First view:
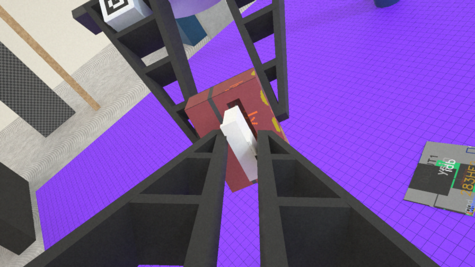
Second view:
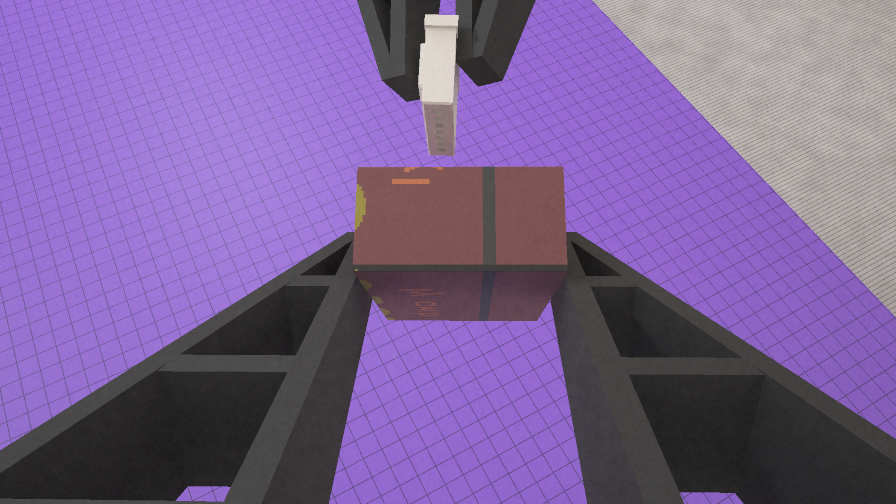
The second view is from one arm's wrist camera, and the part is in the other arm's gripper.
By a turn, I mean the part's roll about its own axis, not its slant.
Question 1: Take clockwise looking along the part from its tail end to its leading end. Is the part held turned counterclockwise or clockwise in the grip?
counterclockwise
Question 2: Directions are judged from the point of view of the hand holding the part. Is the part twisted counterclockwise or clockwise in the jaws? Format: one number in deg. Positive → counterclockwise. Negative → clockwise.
26
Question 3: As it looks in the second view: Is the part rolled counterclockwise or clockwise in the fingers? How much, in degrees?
clockwise, 26°
